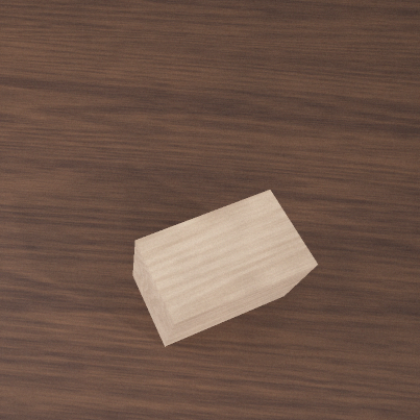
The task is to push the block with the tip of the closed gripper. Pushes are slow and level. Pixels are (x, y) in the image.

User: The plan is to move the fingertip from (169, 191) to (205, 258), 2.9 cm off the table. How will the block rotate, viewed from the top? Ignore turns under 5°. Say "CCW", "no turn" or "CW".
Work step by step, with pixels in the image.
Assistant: In the image, it goes mostly down.
The center of mass is at (215, 270).
The push's line passes through the center of mass.
Pushing down, through the center of mass, slides it with almost no turn.
Answer: no turn
